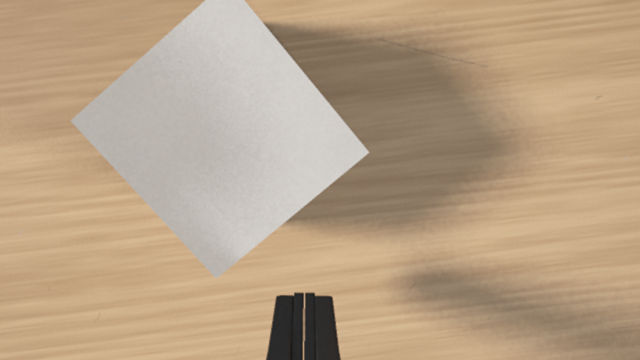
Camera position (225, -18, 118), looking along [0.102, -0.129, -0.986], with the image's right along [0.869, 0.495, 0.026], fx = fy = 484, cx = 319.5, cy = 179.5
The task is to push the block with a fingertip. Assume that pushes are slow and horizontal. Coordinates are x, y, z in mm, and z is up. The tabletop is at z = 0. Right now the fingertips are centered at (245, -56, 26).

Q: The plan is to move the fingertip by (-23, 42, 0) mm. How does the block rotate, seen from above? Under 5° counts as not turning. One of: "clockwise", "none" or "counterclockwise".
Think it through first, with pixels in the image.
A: The push goes from (304, 311) to (308, 72).
In the image, it goes mostly up.
The center of mass is at (238, 129). Projected to the push's height, it's at (234, 131).
The push's line passes right of the center of mass.
Pushing up, right of the center of mass, turns it counterclockwise.
Answer: counterclockwise
